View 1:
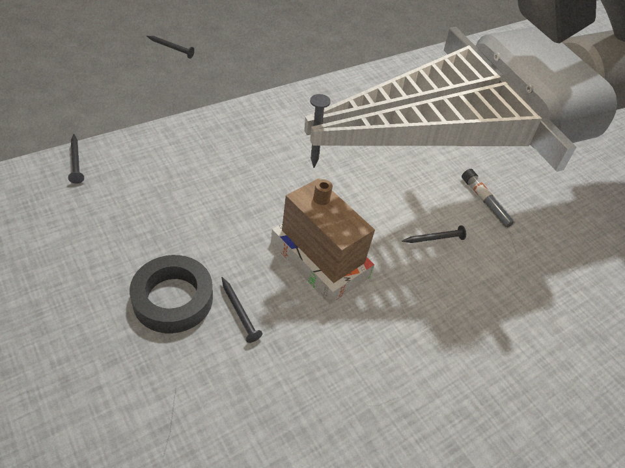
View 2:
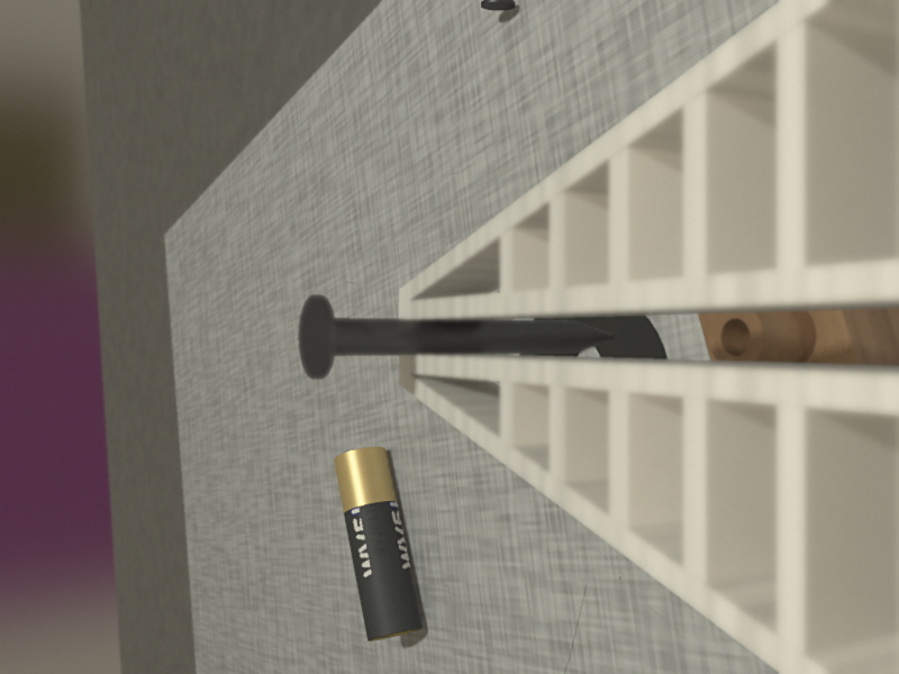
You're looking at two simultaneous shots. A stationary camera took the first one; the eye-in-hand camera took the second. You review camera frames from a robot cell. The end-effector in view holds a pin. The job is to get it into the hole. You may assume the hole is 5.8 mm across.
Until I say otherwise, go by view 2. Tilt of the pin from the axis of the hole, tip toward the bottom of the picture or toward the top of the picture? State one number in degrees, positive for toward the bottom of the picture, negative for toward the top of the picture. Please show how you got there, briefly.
Tip at x=612, y=336
30 mm back along its center line: x=439, y=336
If it were straight, that would be at x=443, y=342
The difference has a component of 5.2 px toward the top of the picture
At about 7.34 px/mm, that's 5.2 / 7.34 = 0.7 mm
Its back end leans asin(0.7 / 30) = 1° that way, so its tip points toward the bottom of the picture
Final answer: 1
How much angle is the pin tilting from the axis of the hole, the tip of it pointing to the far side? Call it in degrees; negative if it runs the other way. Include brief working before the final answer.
Tip at x=612, y=336
30 mm back along its center line: x=439, y=336
If it were straight, that would be at x=443, y=342
The difference has a component of 4.6 px to the far side
At about 3.76 px/mm, that's 4.6 / 3.76 = 1.2 mm
Its back end leans asin(1.2 / 30) = 2° that way, so its tip points to the near side
Final answer: -2
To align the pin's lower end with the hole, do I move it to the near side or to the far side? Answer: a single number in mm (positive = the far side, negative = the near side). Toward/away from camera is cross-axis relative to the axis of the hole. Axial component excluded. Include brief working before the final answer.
View 2: tip at x=612, y=336, hole at x=735, y=337
View 1: tip at x=313, y=167, hole at x=324, y=185
Let g be the gap along the axis, d the offset away from view 2's camera, and s the offset downward in view 2
s ≈ -0.6 mm
In view 2 it looks 17.8 mm out along the axis: 0.67 g + 0.74 d = 17.8
In view 1 it looks 9.3 mm out along the axis: 0.71 g - 0.36 d - 0.6 s = 9.3
Solving: g = 17.0 mm, d = 8.7 mm
Final answer: -8.7
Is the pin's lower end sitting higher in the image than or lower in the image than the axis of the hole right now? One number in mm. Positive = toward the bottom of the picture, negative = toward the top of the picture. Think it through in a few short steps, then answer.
Tip at x=612, y=336, hole at x=735, y=337
Gap along the axis ≈ 16.9 mm
Pushed straight in, it lands at x=693, y=334
Its miss has a component of 3.9 px toward the top of the picture
Scale that way ≈ 6.36 px/mm
Offset = 3.9 / 6.36 = 0.6 mm
Final answer: -0.6
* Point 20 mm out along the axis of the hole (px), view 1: x=328, y=161
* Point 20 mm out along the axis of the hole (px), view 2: x=637, y=340
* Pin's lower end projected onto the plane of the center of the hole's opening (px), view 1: x=310, y=187
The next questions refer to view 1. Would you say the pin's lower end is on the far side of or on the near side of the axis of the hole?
Near side
